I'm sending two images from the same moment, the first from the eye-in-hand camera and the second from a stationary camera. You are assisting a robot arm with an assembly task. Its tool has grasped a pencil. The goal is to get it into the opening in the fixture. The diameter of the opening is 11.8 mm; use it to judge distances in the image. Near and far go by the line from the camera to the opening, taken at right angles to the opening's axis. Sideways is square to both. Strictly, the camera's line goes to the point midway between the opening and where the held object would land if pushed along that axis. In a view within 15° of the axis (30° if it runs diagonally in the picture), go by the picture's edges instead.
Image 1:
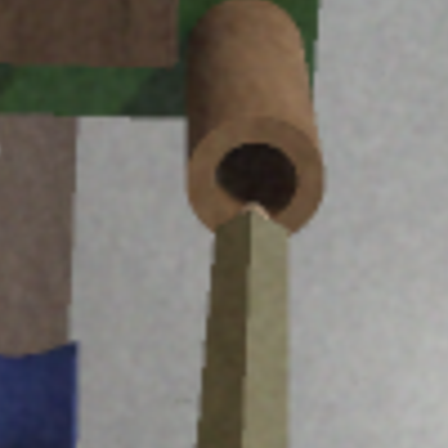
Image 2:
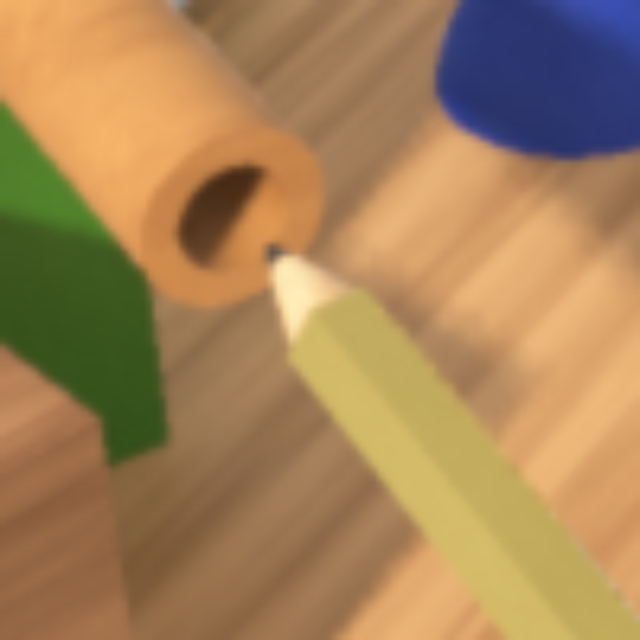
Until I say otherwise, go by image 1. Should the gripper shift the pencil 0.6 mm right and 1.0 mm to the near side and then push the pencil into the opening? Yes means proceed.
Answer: No. Swing the pencil's tail end 3 degrees right, pivoting on its leading end. Then make that move, and slide it straight in.
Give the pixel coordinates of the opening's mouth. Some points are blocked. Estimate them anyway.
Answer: (255, 182)
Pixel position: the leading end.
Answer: (252, 204)
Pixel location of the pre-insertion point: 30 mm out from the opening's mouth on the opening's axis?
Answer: (262, 274)
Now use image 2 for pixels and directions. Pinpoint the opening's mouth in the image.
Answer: (233, 218)
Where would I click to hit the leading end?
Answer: (269, 247)
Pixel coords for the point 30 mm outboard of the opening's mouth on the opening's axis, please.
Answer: (380, 386)
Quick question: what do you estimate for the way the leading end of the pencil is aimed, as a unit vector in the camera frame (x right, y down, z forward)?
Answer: [-0.46, -0.57, 0.68]
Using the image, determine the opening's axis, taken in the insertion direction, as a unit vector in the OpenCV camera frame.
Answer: [-0.47, -0.53, 0.71]
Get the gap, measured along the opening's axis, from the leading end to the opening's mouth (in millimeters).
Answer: 5.4 mm
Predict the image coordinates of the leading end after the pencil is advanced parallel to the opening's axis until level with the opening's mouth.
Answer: (243, 219)
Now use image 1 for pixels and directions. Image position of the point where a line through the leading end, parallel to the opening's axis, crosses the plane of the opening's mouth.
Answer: (251, 189)
